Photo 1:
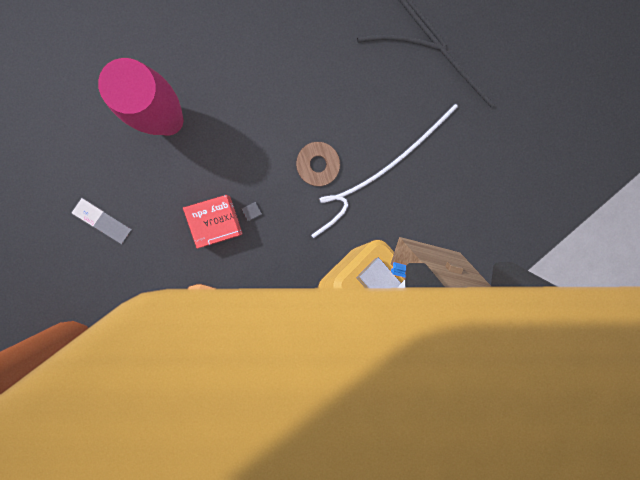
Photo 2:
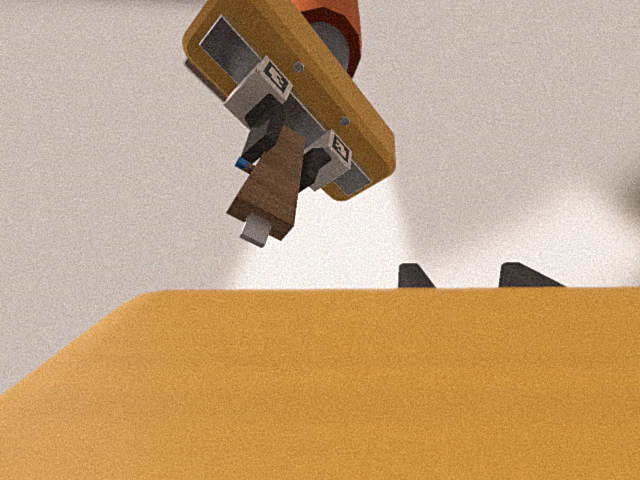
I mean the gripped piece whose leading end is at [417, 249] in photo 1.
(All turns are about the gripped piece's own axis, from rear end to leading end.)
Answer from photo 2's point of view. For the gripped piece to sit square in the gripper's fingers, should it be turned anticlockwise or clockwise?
Clockwise
